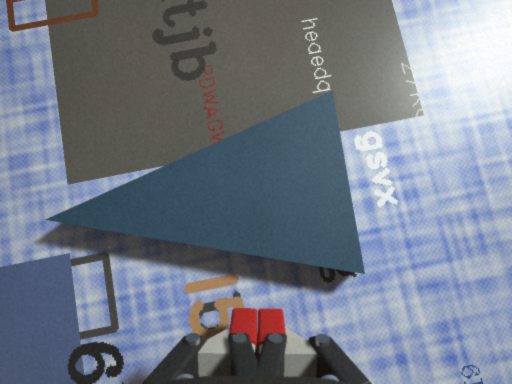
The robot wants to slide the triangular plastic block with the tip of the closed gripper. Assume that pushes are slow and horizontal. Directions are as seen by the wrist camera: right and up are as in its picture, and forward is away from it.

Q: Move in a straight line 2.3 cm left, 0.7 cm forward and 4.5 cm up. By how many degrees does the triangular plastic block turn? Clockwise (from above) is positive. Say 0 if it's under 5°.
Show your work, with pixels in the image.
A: The push goes from (257, 334) to (201, 214).
In the image, it goes mostly up.
The center of mass is at (248, 194).
The push's line passes left of the center of mass.
Pushing up, left of the center of mass, turns it clockwise.
Answer: 20

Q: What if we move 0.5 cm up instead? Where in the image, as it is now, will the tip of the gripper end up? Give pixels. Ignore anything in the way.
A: (257, 322)
